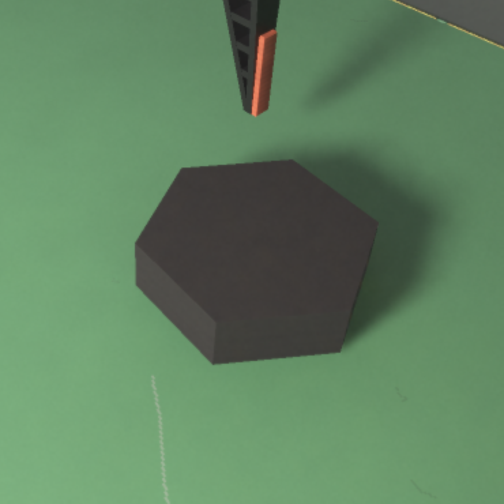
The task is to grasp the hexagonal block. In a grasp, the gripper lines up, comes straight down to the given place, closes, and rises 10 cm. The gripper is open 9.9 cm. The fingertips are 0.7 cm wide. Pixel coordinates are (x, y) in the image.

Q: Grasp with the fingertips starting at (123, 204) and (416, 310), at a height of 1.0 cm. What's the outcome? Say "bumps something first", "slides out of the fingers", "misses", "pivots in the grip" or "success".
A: success
